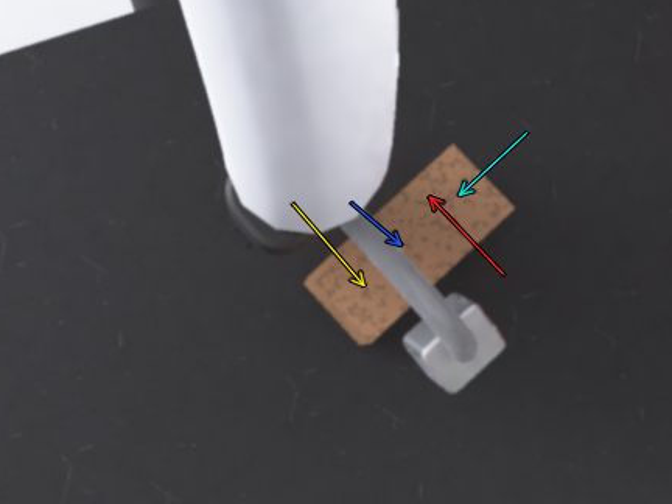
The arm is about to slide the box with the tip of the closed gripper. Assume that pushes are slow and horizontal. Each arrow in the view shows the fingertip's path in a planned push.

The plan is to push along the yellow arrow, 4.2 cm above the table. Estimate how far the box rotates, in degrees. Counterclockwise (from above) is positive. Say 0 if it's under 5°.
25
